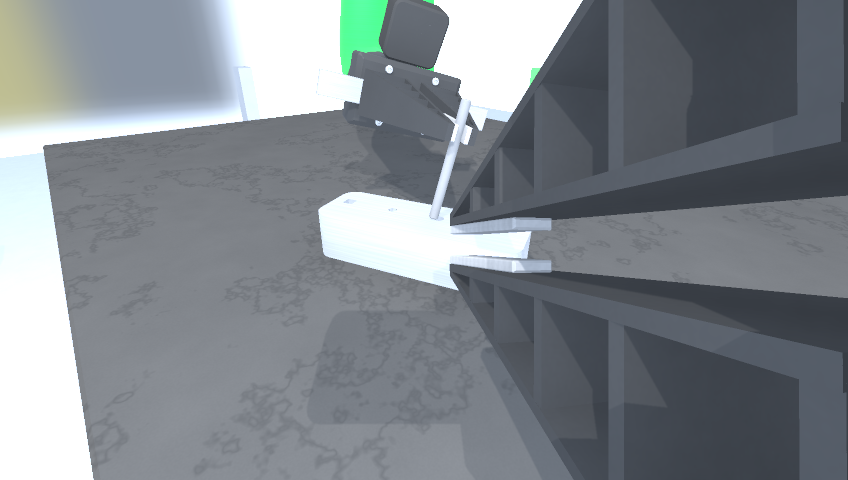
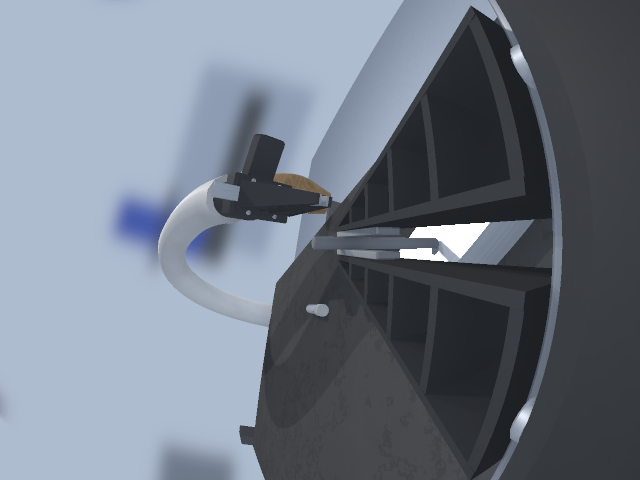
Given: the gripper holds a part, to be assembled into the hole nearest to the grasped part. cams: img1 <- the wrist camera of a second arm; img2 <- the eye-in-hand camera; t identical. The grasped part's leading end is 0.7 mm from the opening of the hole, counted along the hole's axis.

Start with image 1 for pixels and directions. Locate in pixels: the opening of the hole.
[439, 218]

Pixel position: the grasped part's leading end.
[433, 217]

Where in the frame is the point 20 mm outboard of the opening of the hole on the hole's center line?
[440, 184]

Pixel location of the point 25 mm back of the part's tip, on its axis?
[445, 174]

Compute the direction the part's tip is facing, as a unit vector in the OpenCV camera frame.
[-0.25, 0.88, 0.40]

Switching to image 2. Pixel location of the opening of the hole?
[435, 249]

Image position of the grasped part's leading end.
[436, 243]

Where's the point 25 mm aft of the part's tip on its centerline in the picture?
[395, 243]

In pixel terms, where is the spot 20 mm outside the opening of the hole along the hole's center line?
[404, 239]

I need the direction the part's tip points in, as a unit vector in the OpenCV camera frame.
[0.96, 0.01, 0.26]

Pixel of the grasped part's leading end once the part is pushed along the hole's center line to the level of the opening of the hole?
[437, 243]

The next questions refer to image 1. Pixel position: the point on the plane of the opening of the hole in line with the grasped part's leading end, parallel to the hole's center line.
[433, 218]

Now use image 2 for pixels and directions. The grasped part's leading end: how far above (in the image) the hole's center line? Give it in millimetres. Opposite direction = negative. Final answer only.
3.2

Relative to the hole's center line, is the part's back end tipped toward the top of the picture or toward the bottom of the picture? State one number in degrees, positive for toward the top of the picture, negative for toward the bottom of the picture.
-14

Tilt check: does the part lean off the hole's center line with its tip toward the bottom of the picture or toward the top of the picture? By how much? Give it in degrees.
14° up
